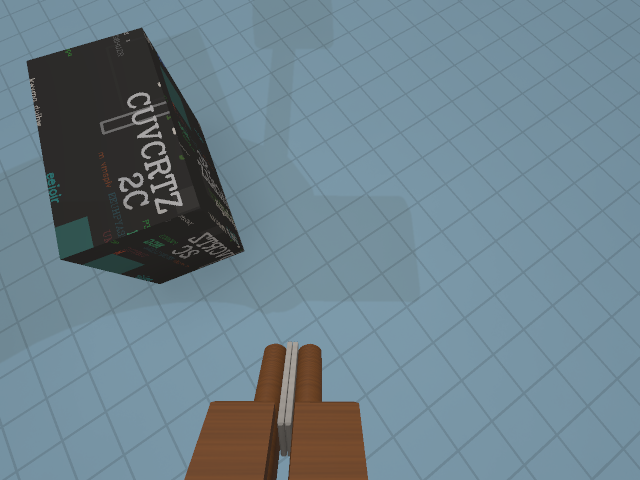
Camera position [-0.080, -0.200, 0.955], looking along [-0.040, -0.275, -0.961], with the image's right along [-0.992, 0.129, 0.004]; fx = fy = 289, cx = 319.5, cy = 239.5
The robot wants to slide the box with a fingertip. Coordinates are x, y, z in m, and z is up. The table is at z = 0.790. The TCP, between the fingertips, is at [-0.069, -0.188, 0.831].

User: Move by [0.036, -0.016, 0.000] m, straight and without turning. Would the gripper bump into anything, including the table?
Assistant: No.
